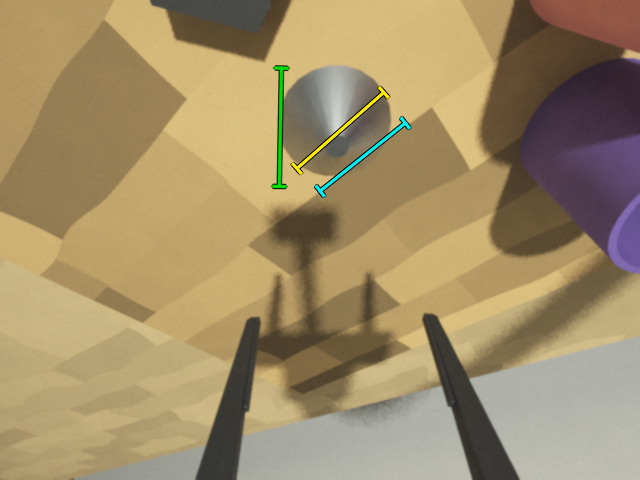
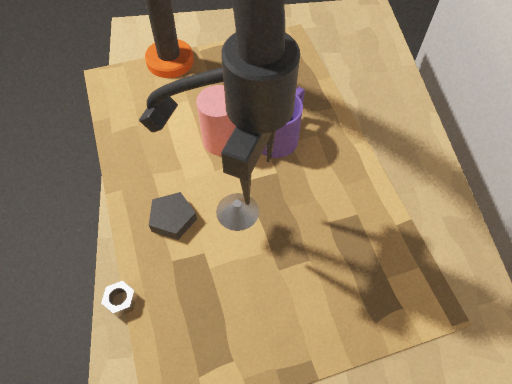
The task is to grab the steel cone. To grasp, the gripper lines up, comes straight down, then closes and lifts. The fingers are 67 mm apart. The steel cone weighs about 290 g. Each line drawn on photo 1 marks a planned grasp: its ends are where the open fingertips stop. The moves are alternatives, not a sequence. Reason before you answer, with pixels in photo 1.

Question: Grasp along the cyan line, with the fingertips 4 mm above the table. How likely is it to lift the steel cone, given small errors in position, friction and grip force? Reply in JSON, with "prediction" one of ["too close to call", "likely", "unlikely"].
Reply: Open fingertips: (320, 191) and (405, 123)
Way in: clear.
The fingers overlap it by 6 mm from their tips.
They meet a corner or a slope.
That's too steep for friction to hold.
Answer: {"prediction": "unlikely"}

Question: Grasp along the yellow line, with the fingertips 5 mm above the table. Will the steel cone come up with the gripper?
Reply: Open fingertips: (296, 168) and (383, 92)
Way in: clear.
The fingers overlap it by 21 mm from their tips.
They meet a corner or a slope.
That's too steep for friction to hold.
Answer: No
